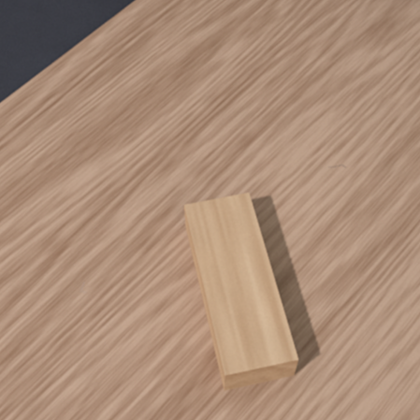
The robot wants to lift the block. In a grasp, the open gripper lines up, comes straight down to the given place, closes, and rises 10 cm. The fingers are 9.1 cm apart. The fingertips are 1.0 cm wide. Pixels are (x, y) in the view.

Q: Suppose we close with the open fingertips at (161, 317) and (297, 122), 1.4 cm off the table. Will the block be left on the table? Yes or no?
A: Yes
